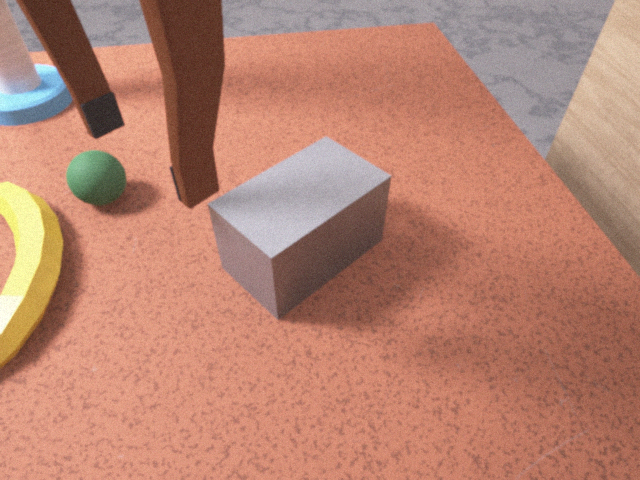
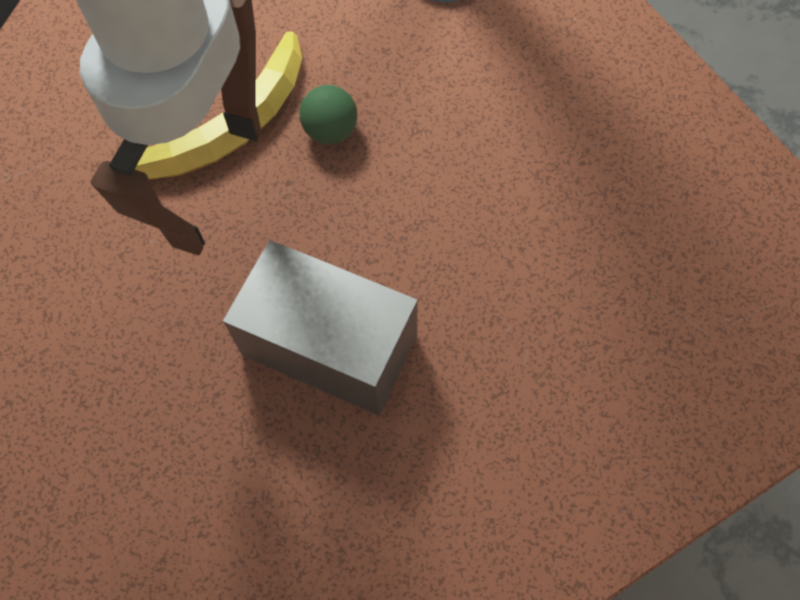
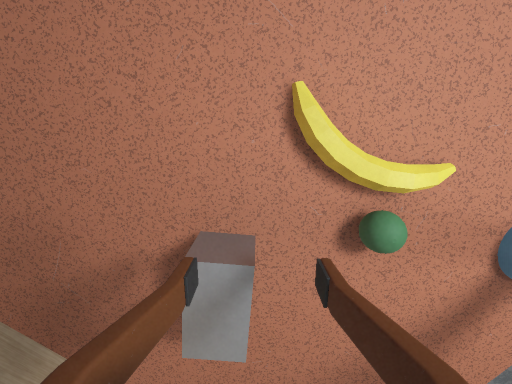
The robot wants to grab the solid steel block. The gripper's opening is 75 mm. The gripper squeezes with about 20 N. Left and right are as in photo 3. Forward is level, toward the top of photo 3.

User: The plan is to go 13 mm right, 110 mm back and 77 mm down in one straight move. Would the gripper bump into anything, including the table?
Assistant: Yes.
